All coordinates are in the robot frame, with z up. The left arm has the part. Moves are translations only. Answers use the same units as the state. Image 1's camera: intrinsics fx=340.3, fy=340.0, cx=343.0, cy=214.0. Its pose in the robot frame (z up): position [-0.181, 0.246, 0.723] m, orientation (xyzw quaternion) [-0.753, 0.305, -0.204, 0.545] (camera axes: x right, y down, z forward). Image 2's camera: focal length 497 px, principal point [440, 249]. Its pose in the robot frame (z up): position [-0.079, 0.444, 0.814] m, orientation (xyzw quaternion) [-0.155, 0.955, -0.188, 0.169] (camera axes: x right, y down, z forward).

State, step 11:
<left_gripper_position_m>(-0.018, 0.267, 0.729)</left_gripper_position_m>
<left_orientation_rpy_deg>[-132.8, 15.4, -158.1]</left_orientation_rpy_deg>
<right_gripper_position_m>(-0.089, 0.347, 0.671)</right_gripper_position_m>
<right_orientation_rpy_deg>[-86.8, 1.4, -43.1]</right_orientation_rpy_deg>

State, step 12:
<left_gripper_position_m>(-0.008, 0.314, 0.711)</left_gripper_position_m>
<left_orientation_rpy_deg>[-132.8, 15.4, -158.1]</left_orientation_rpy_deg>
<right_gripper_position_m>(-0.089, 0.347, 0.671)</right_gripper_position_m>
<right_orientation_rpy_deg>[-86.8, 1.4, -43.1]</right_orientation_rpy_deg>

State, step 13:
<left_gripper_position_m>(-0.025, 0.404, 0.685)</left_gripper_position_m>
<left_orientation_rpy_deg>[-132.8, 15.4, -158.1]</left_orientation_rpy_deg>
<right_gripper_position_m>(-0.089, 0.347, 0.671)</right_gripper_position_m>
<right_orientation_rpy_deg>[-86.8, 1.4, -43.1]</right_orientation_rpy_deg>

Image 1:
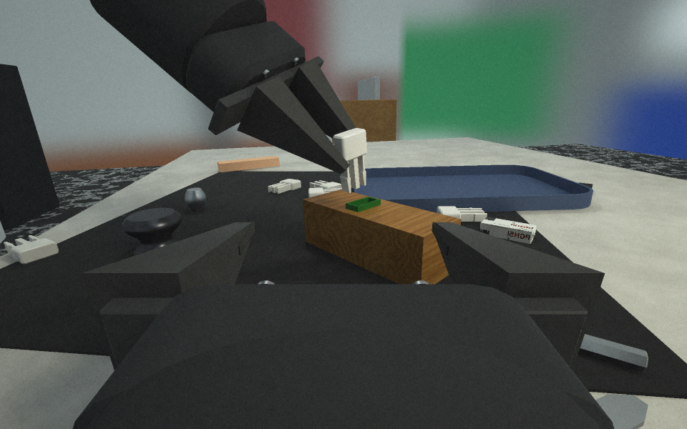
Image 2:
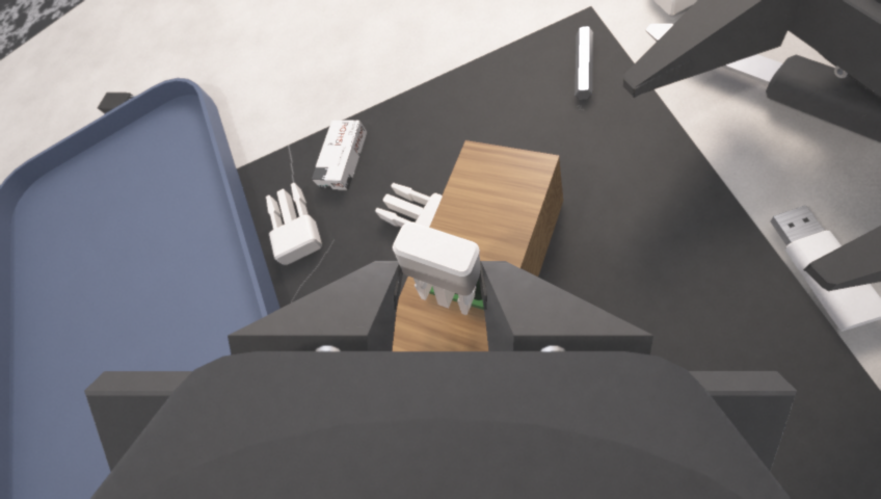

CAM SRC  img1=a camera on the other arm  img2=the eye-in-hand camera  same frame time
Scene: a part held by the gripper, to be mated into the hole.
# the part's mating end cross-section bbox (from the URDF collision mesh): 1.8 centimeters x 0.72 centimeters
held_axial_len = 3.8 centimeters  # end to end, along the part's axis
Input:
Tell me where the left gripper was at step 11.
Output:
(-0.018, 0.267, 0.729)
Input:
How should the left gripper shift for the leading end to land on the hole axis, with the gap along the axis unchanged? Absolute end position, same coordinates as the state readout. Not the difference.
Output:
(-0.025, 0.396, 0.685)
